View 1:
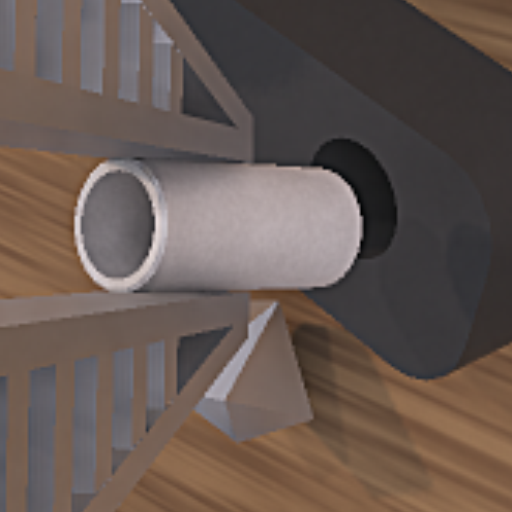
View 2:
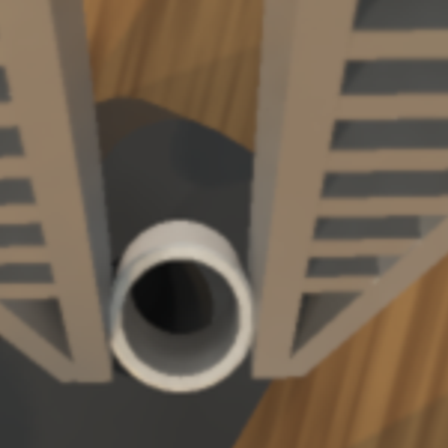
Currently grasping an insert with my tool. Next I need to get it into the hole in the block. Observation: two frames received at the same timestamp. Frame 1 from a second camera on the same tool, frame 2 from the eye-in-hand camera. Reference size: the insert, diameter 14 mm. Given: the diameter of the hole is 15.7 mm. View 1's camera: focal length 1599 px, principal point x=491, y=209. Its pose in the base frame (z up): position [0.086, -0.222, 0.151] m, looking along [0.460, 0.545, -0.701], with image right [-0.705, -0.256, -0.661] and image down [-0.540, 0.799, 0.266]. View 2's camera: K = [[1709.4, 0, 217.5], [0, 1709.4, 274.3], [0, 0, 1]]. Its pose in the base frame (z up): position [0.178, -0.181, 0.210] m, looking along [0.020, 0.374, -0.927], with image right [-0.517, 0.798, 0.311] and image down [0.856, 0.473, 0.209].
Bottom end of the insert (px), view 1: x=315, y=227
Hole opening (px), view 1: x=352, y=199
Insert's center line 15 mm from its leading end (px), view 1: x=222, y=226
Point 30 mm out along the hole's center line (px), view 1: x=156, y=269
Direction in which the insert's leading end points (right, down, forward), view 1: [0.59, 0.02, 0.81]
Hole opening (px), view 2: x=149, y=313
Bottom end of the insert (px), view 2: x=180, y=284
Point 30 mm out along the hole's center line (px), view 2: x=231, y=382
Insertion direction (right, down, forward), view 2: [-0.31, -0.21, 0.93]
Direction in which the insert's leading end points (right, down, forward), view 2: [-0.02, -0.10, 0.99]
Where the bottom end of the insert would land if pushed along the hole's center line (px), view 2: x=151, y=263
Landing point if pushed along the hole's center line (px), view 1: x=386, y=202

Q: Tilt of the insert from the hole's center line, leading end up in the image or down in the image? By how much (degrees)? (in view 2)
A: 7° down

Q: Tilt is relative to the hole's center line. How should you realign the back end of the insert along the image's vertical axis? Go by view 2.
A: Tilt it down

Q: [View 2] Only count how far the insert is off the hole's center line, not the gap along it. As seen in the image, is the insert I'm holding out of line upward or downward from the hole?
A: upward

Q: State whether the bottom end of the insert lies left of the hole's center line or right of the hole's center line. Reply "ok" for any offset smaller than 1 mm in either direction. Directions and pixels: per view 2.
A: ok

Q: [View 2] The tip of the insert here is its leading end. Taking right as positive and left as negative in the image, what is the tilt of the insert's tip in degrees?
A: 17°
